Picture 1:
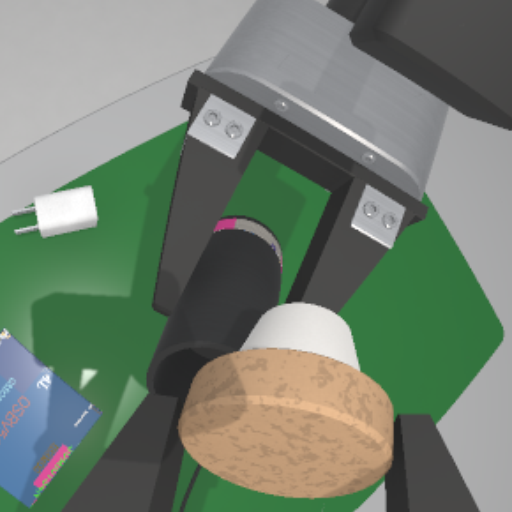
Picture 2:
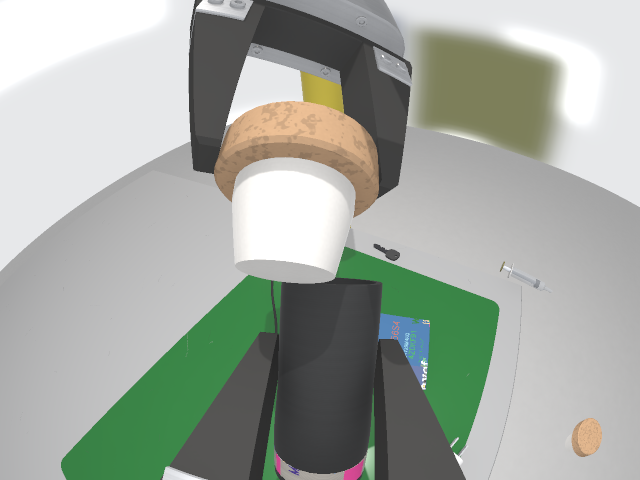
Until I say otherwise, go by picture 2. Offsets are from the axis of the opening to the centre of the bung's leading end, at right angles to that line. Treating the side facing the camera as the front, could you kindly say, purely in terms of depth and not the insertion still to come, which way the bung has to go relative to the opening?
Toward the back
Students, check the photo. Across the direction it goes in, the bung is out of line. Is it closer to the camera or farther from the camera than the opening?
Closer
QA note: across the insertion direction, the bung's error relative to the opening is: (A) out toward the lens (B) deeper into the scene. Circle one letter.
A
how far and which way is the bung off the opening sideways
12.8 mm left
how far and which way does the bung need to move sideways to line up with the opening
12.8 mm right
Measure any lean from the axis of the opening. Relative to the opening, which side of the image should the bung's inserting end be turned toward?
Right
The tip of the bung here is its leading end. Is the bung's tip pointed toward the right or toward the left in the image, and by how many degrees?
Toward the left, 1.6°
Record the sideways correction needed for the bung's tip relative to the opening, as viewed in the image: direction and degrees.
Right, 1.6°
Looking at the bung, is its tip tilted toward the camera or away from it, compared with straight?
toward
